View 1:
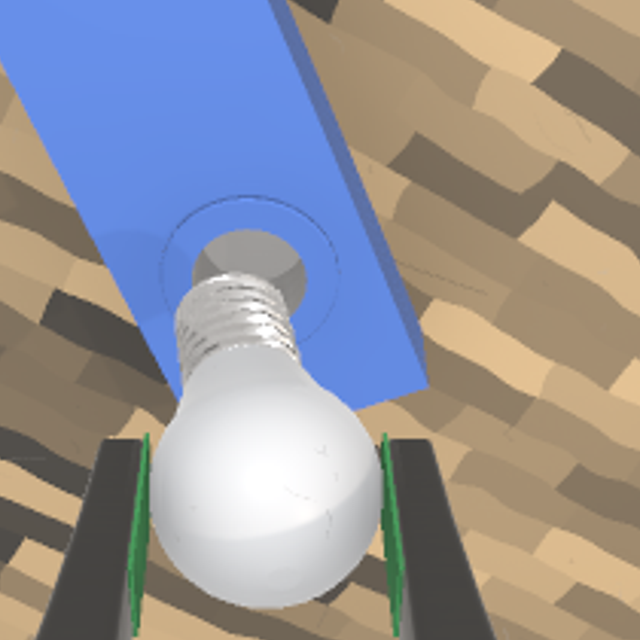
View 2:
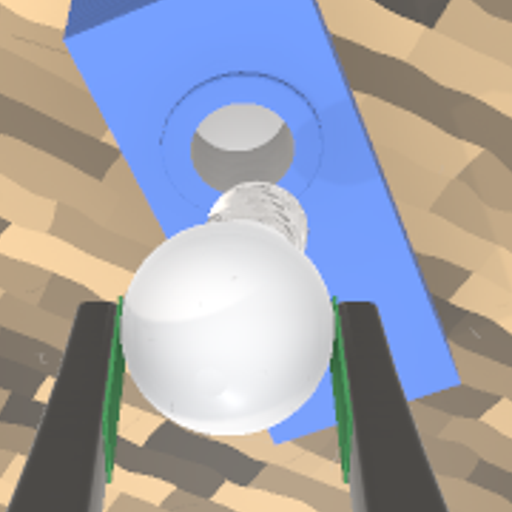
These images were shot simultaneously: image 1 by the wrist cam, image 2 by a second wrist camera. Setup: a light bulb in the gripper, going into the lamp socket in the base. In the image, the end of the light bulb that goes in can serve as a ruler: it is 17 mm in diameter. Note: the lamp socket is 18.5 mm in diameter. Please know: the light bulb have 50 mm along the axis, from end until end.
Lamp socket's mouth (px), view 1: [249, 280]
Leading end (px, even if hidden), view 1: [230, 316]
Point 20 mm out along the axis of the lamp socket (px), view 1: [243, 346]
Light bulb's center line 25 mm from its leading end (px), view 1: [254, 433]
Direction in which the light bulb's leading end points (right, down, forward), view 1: [-0.15, -0.66, 0.74]
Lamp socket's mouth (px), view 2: [242, 150]
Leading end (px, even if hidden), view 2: [259, 226]
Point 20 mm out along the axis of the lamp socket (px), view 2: [248, 208]
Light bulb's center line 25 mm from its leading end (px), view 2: [238, 293]
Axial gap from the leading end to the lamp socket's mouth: 18.7 mm
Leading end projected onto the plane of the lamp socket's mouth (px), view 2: [253, 171]
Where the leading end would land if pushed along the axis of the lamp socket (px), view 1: [237, 257]
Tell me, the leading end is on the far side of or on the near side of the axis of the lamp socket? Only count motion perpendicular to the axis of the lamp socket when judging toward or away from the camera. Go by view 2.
Far side
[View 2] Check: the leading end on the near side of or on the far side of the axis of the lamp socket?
Far side
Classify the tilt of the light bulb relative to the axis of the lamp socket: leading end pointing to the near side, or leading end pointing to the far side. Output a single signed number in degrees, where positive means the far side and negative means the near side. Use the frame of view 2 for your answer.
9
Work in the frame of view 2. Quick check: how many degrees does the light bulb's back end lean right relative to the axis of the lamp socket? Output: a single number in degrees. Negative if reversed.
-10
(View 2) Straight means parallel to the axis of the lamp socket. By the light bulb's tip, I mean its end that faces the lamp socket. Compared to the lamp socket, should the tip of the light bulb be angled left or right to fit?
Left.
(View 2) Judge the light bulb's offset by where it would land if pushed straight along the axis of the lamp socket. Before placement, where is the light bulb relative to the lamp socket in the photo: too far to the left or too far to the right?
It's too far to the right.
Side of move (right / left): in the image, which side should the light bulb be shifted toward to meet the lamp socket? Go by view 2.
Left
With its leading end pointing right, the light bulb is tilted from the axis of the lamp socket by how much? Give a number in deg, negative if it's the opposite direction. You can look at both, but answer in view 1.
-11
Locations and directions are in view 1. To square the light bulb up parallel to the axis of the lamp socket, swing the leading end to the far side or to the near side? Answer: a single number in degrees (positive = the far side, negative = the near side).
7
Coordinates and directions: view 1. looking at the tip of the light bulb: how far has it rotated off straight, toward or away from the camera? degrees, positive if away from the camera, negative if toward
-7°
